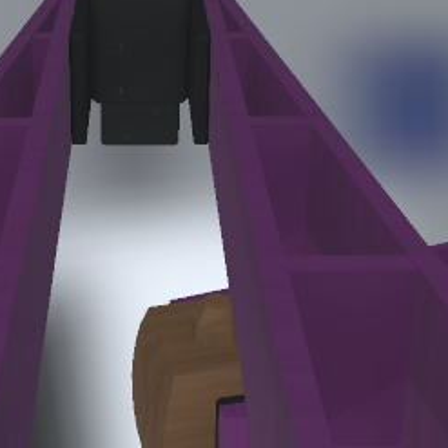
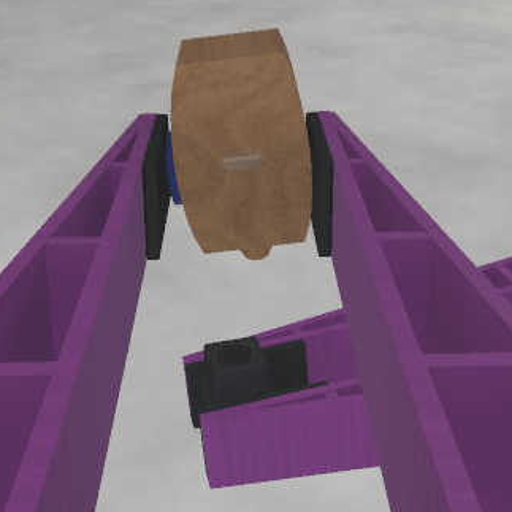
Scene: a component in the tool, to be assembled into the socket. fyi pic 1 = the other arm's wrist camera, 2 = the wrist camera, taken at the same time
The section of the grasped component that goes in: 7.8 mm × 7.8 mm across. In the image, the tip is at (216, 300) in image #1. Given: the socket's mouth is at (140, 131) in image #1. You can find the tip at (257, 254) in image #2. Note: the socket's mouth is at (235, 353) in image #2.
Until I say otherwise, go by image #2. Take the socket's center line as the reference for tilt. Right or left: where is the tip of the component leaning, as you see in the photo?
right

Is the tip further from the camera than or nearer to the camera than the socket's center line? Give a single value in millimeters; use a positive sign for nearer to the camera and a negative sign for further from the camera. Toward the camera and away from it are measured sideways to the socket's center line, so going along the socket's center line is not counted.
11.5
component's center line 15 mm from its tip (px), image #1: (214, 375)
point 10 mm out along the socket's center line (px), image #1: (140, 189)
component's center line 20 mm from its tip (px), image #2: (244, 157)
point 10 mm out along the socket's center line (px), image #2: (233, 311)
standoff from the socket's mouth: 28.5 mm
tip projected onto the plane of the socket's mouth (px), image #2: (262, 383)
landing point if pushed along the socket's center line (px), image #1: (220, 138)

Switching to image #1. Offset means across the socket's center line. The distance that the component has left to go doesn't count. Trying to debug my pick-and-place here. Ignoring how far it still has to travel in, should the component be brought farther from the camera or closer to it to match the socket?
Farther

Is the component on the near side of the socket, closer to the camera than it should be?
Yes
